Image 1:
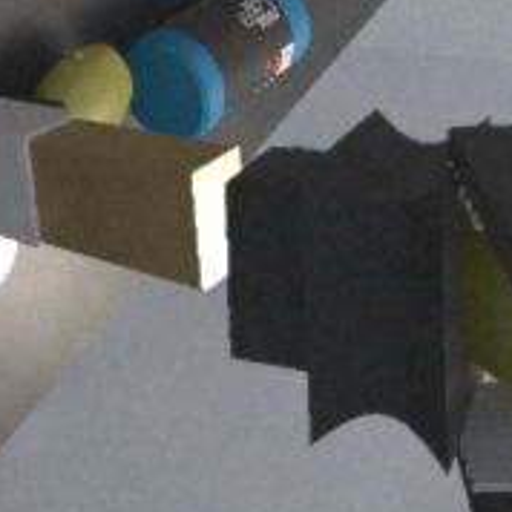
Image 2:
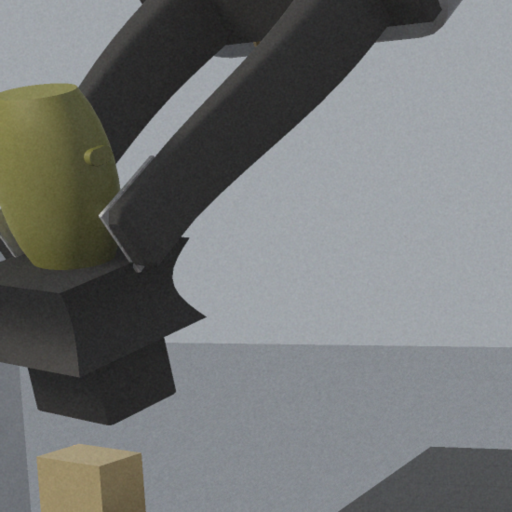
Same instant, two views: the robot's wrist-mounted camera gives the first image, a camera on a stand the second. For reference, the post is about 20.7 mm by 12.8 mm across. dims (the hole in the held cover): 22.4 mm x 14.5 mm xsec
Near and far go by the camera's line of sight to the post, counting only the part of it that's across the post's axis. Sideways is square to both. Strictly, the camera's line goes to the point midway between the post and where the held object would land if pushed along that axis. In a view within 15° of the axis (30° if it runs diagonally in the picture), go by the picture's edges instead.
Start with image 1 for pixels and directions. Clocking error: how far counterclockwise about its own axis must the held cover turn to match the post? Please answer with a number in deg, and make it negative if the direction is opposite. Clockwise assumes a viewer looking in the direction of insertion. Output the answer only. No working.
5.6
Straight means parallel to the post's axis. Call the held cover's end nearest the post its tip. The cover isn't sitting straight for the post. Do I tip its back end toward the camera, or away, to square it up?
Toward
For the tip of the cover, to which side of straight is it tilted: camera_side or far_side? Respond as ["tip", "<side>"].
["tip", "camera_side"]
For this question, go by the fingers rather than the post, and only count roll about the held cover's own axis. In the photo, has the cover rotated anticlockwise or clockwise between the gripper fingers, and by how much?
It has rotated 6.2° clockwise between the fingers.
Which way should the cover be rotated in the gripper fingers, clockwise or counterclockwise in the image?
Counterclockwise
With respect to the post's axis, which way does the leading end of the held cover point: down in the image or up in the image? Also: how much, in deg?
5.9° down
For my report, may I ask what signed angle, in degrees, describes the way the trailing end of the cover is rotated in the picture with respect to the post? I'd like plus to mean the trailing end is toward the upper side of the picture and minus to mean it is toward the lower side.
+5.9°
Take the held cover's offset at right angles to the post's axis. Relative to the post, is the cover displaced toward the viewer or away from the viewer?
Toward the viewer
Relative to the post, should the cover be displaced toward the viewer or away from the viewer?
Away from the viewer
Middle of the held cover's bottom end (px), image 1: (252, 247)
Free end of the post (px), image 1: (221, 217)
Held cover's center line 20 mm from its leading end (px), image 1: (373, 263)
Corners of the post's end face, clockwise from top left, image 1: (193, 174), (237, 147), (247, 257), (203, 291)
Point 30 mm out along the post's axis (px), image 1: (378, 255)
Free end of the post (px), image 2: (88, 454)
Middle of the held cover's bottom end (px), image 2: (106, 401)
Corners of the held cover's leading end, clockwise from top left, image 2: (35, 410), (103, 377), (179, 392), (110, 426)
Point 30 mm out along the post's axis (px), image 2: (78, 324)
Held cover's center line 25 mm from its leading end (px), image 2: (83, 299)
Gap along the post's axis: 11 mm
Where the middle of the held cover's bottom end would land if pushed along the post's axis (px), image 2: (110, 448)
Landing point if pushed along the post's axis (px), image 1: (198, 233)
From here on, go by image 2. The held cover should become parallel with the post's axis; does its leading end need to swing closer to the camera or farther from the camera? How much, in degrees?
7.5° closer
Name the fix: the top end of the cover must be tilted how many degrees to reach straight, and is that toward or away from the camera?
7.5 degrees away from the camera
